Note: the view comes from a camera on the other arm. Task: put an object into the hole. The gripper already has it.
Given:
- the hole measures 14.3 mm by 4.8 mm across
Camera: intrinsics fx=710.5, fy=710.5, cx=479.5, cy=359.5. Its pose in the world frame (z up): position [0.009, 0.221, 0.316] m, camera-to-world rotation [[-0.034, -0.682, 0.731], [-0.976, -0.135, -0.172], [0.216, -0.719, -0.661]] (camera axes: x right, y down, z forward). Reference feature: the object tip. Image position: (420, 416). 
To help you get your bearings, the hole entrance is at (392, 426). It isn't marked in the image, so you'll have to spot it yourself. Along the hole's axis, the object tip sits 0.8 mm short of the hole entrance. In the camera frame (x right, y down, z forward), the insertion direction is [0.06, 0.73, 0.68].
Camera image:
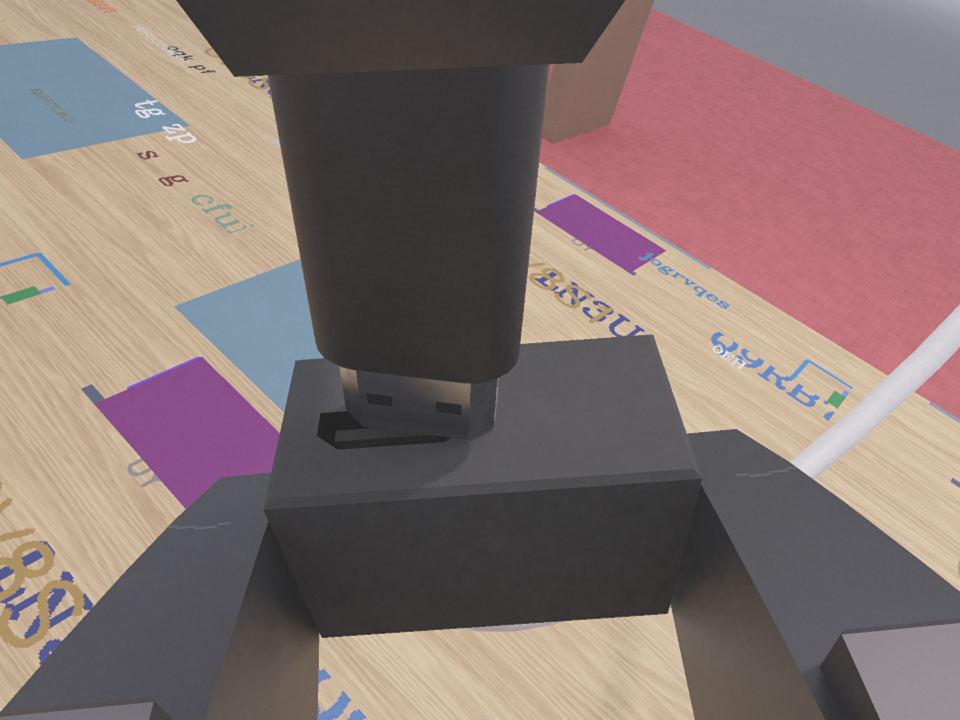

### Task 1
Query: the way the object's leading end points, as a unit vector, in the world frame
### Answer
[0.04, -0.18, -0.98]
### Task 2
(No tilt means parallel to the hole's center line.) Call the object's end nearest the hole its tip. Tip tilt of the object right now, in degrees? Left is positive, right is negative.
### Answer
+5°
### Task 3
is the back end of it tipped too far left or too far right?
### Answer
right
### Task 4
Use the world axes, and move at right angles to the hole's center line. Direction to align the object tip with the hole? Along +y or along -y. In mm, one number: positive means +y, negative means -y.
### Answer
2.6
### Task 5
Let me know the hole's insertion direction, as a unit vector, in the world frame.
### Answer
[0.00, -0.27, -0.96]
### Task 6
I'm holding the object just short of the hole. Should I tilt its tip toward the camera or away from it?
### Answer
Toward the camera.
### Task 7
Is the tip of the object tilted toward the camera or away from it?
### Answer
away
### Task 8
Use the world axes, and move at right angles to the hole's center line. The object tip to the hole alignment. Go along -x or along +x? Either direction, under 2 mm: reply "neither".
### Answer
neither
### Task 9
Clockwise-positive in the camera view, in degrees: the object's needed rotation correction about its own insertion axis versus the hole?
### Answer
-10°
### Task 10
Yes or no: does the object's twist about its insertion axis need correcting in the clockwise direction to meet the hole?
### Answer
No
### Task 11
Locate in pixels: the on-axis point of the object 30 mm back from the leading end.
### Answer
(408, 112)
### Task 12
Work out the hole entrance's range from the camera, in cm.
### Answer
6.8 cm
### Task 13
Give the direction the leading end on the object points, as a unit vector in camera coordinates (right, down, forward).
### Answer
[-0.03, 0.71, 0.71]
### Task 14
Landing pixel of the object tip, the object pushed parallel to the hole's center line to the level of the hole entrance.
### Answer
(421, 422)
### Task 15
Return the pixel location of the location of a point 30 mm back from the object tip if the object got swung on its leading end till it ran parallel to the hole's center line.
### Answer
(366, 105)
